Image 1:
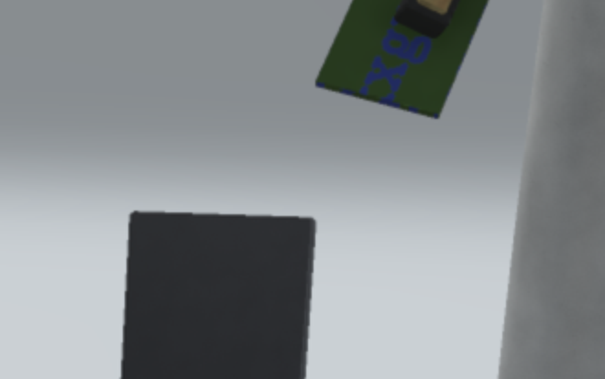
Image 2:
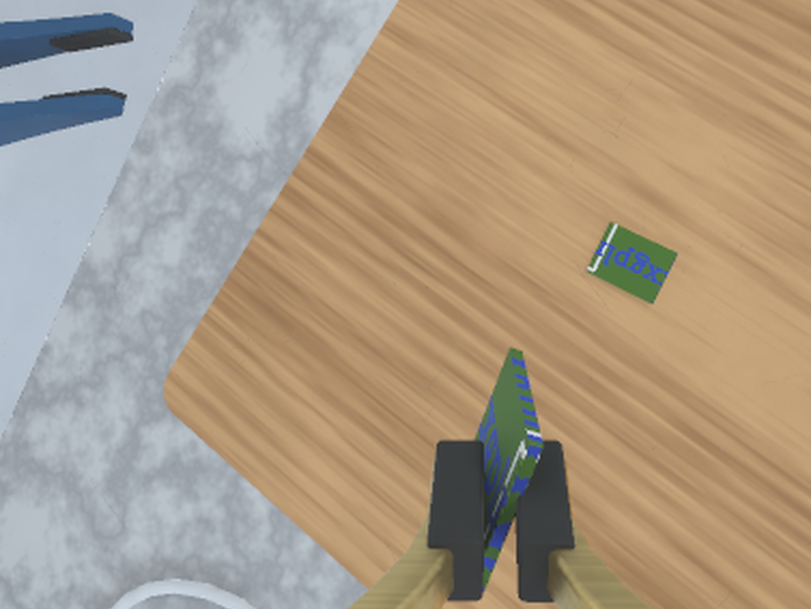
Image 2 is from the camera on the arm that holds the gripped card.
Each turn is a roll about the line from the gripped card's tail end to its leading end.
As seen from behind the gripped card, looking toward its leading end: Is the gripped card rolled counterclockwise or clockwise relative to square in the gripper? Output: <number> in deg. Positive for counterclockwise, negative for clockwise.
-19.5

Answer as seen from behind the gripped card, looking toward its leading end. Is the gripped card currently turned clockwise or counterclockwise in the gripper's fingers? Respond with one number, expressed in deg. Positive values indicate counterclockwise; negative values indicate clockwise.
-19.5

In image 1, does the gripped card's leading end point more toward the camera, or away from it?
toward
